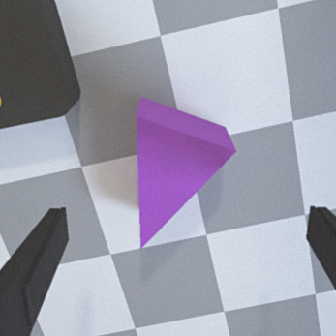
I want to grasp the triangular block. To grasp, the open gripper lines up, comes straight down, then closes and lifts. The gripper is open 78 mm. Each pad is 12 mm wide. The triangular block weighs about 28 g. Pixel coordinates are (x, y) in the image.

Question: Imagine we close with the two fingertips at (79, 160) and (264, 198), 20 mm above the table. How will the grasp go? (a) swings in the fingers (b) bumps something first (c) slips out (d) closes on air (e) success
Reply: e
